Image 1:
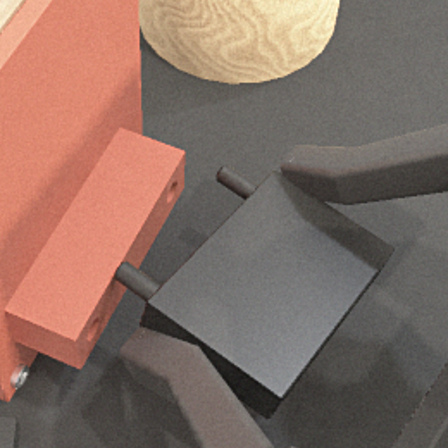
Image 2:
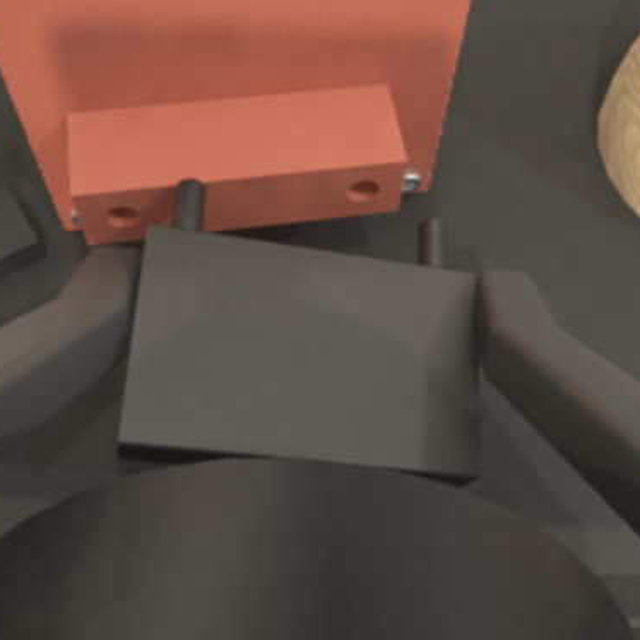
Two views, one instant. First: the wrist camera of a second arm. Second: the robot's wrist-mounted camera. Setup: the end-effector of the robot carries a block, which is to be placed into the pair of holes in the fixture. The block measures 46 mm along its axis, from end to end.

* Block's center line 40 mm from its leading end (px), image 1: (315,315)
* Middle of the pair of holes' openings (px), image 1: (134,257)

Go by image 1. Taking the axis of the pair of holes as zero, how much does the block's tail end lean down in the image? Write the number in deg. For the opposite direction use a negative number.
13
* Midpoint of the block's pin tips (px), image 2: (316,203)

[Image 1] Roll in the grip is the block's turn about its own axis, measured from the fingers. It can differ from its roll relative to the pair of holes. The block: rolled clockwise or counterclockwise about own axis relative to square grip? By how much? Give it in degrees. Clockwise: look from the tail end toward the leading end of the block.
Clockwise, 11°

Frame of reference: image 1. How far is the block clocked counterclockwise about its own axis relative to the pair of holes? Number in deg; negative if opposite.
-11
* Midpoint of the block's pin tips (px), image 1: (172,217)
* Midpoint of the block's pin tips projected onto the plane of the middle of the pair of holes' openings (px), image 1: (156,211)

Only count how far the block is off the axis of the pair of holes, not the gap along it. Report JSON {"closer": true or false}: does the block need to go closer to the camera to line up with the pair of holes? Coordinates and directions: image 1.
{"closer": true}
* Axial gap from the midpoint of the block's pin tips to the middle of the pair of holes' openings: 4.2 mm
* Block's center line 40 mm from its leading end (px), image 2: (303,433)
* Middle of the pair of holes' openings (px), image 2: (245,203)
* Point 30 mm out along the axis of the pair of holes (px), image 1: (254,305)
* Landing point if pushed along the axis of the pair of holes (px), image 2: (312,184)
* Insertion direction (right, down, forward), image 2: [-0.17, -0.88, 0.45]
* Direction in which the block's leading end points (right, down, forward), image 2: [0.04, -0.93, 0.37]
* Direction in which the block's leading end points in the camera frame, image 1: [-0.80, -0.57, 0.20]
